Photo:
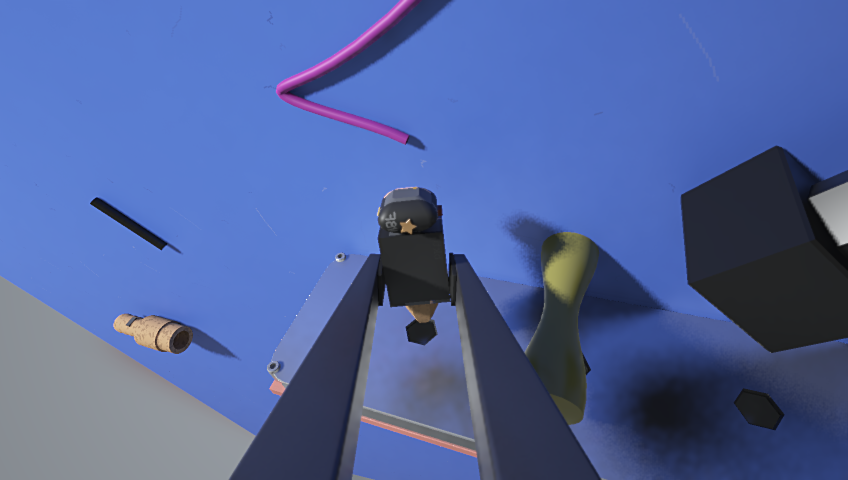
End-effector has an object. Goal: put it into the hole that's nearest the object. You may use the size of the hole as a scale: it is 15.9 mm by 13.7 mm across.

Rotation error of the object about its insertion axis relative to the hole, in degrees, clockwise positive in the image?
-21
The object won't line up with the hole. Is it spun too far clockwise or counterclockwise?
It's spun 21° too far counterclockwise.
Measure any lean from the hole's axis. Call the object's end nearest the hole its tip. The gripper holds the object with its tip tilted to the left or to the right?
The tip is tilted to the left.
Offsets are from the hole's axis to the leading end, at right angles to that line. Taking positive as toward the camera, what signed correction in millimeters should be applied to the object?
-11.3 mm
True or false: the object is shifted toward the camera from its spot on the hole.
True
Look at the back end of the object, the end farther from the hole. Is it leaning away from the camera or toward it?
Away
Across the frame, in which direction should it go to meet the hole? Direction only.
left
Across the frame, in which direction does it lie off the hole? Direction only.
right
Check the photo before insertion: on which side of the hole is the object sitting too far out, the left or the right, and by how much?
The right, 2.5 mm
